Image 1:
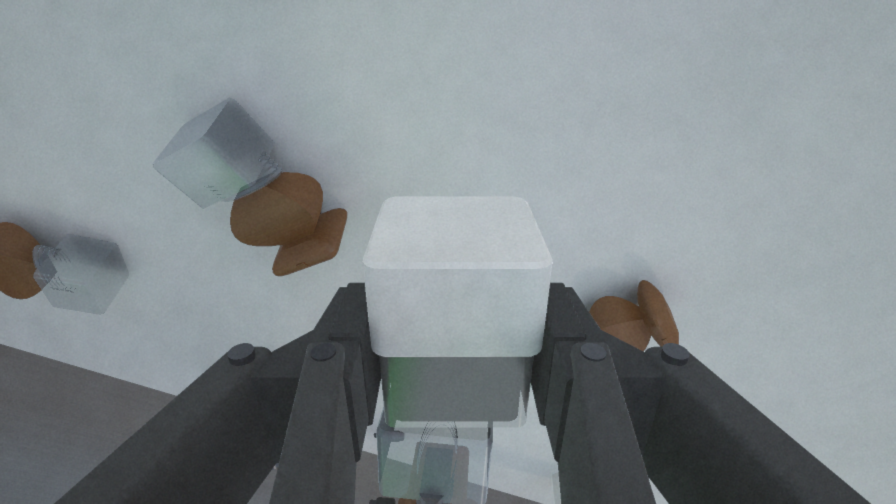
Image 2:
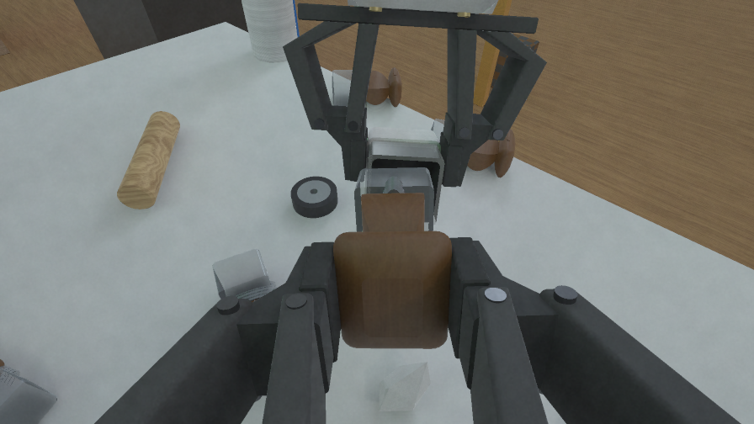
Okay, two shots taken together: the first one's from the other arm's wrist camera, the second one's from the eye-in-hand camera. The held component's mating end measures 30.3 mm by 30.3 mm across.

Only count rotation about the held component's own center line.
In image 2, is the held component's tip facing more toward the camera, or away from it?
Away
